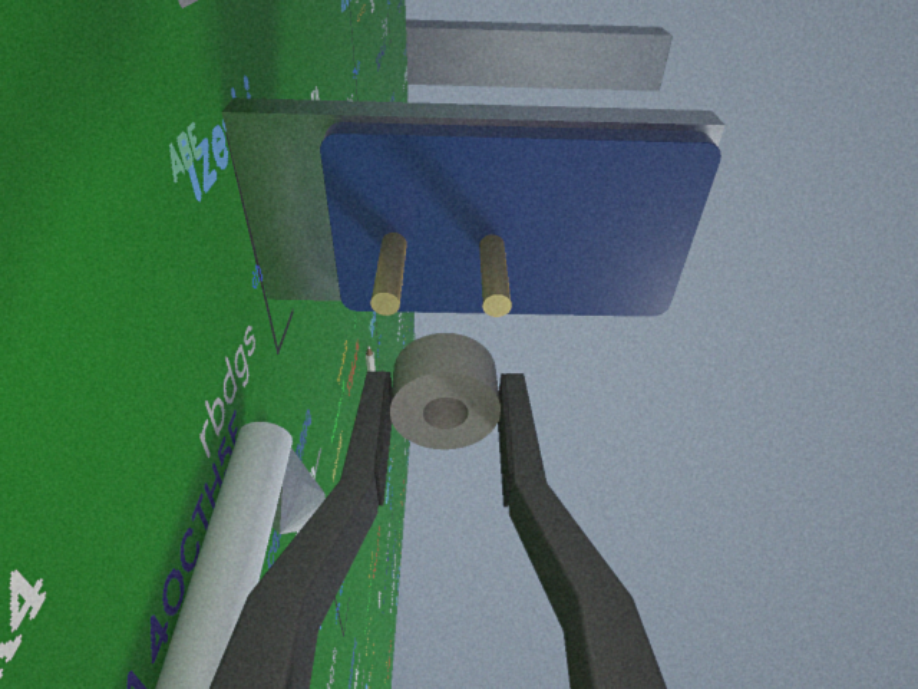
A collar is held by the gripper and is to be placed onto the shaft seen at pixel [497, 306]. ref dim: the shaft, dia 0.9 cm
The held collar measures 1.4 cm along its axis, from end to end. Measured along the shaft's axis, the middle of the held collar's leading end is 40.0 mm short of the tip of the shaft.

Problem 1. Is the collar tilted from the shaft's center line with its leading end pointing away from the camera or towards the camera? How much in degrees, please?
3 deg away
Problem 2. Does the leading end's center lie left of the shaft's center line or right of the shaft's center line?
left
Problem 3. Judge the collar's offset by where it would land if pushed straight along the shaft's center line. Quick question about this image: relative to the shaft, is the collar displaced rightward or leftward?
It's displaced leftward.
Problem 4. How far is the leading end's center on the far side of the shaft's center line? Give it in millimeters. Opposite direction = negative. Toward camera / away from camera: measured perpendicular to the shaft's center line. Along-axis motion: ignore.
-11.2
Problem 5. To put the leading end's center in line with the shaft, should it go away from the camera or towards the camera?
away
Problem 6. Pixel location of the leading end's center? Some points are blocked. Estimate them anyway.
(444, 372)
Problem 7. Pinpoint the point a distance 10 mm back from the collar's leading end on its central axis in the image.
(445, 400)
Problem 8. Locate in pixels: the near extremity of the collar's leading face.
(441, 332)
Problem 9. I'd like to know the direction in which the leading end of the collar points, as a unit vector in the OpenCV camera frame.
[-0.03, -0.63, 0.77]
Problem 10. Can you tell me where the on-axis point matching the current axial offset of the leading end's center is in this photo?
(505, 400)
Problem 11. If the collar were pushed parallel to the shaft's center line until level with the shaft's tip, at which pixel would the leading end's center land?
(446, 279)
